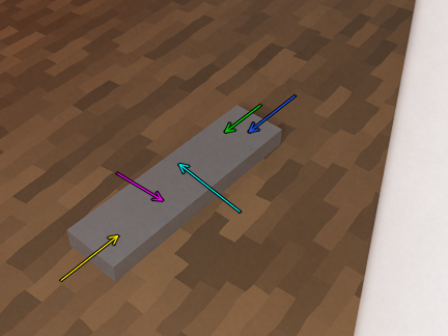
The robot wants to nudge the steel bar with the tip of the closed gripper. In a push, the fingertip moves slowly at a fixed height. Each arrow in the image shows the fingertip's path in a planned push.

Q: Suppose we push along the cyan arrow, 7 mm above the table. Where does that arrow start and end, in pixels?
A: From (240, 211) to (179, 164)

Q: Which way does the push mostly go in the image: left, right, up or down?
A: left

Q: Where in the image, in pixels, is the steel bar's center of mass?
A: (183, 183)

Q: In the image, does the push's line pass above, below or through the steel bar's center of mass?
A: Above it

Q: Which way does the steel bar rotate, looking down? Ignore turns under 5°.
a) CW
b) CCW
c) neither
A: b
